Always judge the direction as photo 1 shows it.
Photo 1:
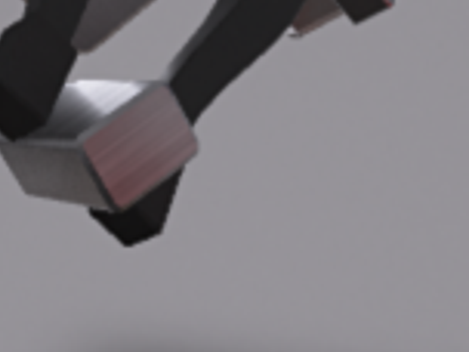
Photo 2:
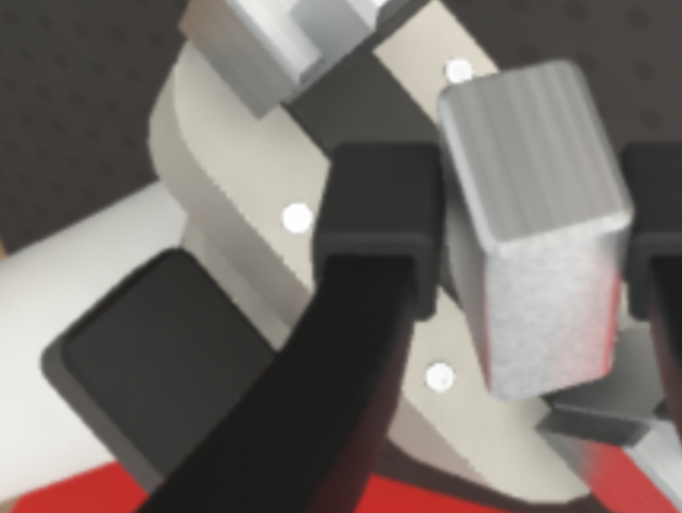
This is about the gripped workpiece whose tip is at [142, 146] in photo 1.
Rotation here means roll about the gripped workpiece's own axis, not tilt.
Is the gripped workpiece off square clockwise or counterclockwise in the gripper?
Clockwise
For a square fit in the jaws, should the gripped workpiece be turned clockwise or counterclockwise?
Counterclockwise
